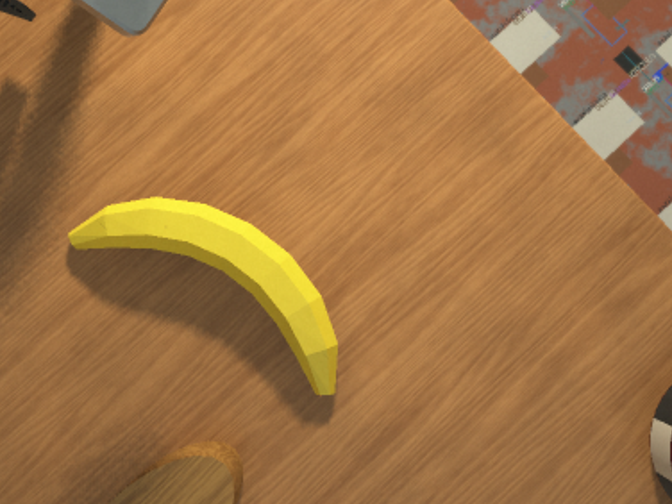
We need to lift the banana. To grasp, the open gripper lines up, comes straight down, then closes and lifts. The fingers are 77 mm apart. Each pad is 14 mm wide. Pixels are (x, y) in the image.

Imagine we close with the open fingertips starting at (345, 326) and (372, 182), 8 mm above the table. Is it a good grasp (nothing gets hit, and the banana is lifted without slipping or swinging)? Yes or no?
No
